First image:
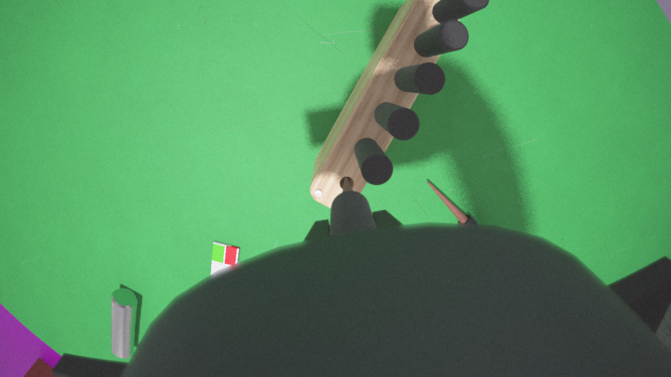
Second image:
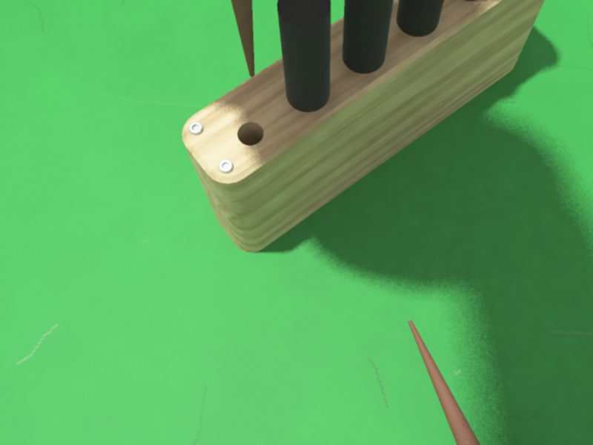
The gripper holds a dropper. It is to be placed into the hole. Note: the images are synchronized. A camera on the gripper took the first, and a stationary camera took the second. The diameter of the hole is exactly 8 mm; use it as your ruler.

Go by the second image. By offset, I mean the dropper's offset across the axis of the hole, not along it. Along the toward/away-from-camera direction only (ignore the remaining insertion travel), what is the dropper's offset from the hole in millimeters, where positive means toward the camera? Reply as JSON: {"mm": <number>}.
{"mm": -8}
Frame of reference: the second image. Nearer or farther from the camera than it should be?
farther
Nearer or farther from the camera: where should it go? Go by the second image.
nearer
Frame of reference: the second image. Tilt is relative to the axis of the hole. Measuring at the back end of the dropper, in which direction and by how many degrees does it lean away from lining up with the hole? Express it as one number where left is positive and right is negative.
-2°
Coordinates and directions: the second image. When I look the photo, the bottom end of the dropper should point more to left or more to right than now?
right
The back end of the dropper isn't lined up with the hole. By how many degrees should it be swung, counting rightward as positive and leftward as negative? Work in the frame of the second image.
-2°
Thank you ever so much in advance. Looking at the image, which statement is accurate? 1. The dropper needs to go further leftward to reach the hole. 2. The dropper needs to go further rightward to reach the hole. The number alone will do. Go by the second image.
1
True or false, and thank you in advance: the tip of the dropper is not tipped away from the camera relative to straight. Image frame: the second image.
True
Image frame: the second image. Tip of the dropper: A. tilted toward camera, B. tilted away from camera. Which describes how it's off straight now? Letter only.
A
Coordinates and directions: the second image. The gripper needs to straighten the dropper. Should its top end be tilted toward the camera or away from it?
toward
